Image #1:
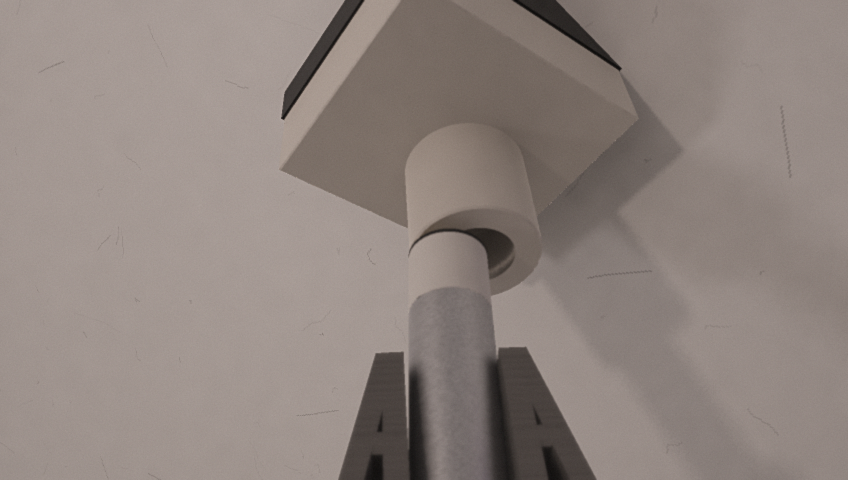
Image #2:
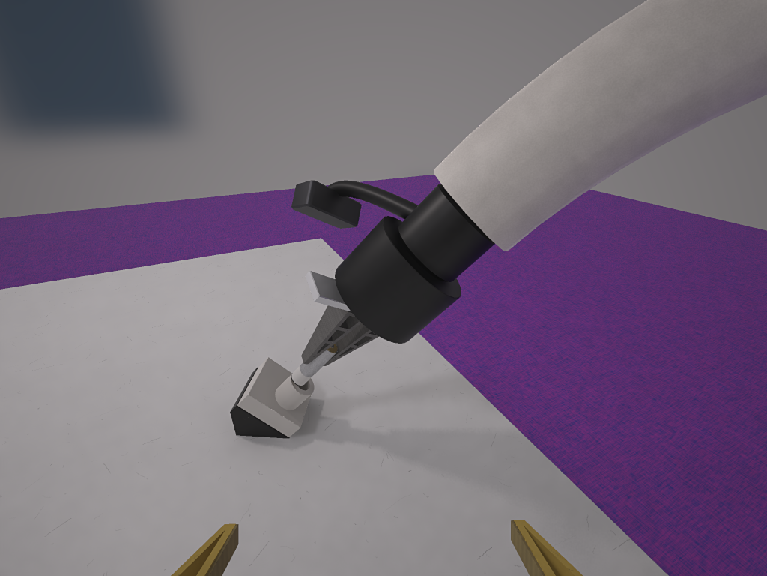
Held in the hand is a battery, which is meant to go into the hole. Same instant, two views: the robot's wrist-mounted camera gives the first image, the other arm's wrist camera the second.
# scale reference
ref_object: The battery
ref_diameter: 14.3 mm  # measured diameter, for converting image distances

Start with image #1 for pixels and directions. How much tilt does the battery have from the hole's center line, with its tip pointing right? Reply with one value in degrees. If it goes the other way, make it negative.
2
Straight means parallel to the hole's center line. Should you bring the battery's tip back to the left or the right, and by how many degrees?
The left, 2°
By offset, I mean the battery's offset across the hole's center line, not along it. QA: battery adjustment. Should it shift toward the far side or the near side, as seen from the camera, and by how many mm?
Far side, 3.1 mm
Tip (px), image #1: (447, 254)
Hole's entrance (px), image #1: (476, 256)
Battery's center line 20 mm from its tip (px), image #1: (451, 341)
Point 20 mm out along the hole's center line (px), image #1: (488, 340)
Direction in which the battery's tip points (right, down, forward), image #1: [-0.01, -0.71, 0.71]
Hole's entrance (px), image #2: (302, 382)
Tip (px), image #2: (298, 379)
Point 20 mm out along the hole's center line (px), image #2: (316, 370)
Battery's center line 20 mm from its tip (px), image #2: (310, 366)
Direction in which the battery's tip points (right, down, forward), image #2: [-0.64, 0.65, 0.42]
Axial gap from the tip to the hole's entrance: 1.7 mm
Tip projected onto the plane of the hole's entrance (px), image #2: (297, 380)
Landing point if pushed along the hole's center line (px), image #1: (446, 248)
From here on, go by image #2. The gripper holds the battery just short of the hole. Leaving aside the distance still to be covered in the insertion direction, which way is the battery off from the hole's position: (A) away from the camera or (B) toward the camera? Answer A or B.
B
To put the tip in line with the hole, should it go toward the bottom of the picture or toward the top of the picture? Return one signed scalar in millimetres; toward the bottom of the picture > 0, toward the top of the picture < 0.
5.3
